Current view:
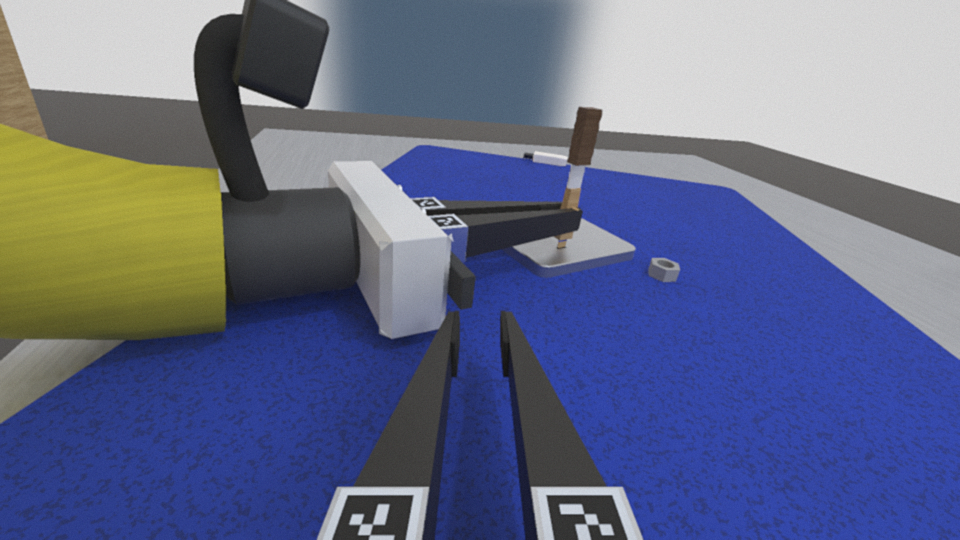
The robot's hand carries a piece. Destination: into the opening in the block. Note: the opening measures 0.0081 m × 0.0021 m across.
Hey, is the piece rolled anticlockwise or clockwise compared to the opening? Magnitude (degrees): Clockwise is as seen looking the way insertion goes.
Hard to tell from this view: probably between 37 degrees clockwise and 7 degrees anticlockwise. A closer look or another angle would help.

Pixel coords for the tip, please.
(560, 247)

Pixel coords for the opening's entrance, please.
(561, 247)

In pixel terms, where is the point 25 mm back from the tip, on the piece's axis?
(568, 210)

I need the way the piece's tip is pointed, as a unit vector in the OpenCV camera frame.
[-0.11, 0.88, 0.46]

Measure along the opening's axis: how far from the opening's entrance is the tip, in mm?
0 mm

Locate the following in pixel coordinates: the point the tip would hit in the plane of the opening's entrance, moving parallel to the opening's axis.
(560, 247)

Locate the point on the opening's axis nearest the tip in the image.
(561, 246)
